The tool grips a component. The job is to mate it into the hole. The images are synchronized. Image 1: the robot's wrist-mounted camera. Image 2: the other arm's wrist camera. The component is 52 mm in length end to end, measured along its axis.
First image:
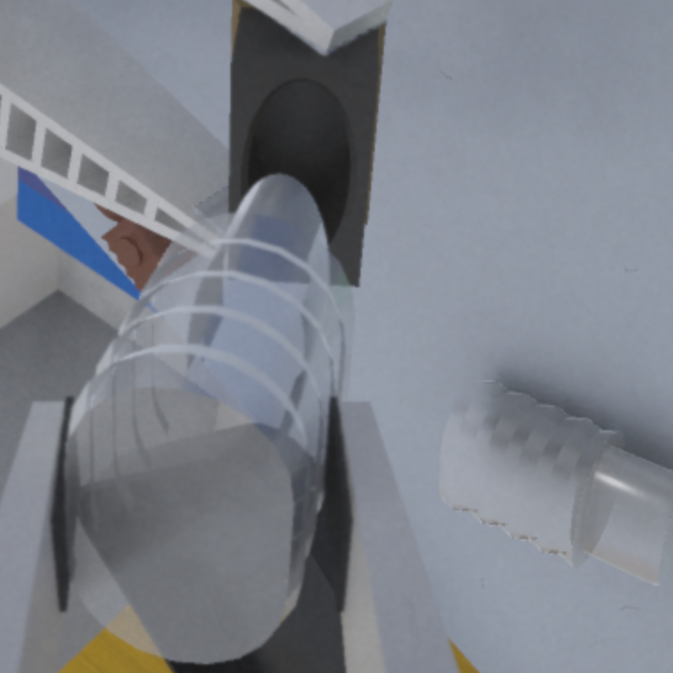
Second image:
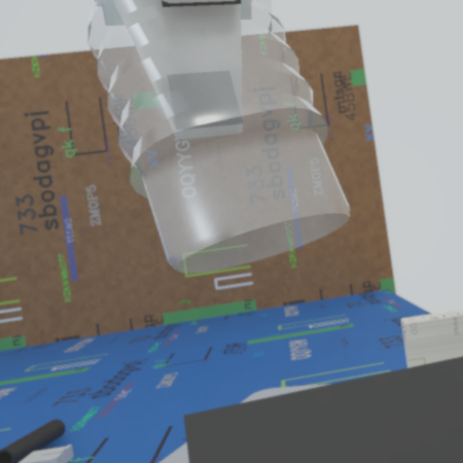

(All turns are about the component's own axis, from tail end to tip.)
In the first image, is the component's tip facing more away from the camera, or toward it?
Away
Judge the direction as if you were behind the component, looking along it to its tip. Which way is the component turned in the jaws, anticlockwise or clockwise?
Clockwise
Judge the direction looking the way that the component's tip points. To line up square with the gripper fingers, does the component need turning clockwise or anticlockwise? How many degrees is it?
Anticlockwise, 2°
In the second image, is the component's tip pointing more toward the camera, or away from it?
Toward
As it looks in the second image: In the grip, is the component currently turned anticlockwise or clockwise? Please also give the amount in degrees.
Anticlockwise, 2°
